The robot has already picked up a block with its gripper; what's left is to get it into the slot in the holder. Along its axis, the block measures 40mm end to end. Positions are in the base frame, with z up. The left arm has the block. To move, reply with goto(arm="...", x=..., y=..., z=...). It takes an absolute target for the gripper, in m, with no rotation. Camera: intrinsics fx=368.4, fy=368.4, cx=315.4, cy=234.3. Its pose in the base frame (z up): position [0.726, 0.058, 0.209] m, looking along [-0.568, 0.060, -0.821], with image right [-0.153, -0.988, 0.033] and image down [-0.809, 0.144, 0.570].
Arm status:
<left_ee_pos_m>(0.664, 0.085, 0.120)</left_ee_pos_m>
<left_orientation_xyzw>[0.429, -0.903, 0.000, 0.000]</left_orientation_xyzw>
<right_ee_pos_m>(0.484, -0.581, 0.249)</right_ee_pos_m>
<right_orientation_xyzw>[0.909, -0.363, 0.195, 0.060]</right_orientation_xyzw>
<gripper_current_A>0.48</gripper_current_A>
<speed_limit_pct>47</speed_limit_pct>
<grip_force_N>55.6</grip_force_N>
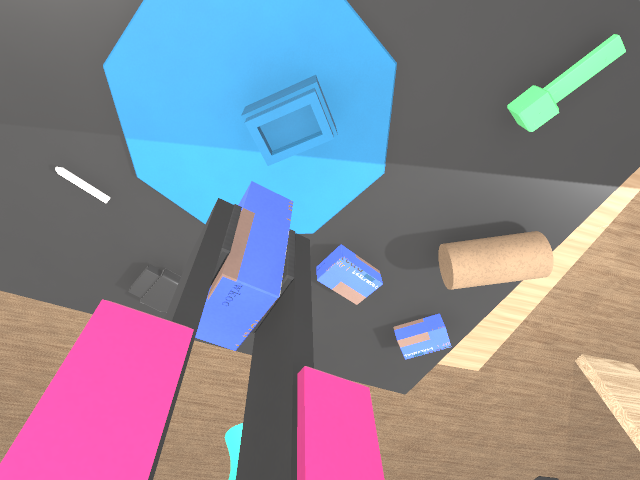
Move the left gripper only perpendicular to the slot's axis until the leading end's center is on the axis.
goto(arm="left", x=0.665, y=0.075, z=0.120)

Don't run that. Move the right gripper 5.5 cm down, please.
goto(arm="right", x=0.484, y=-0.581, z=0.194)
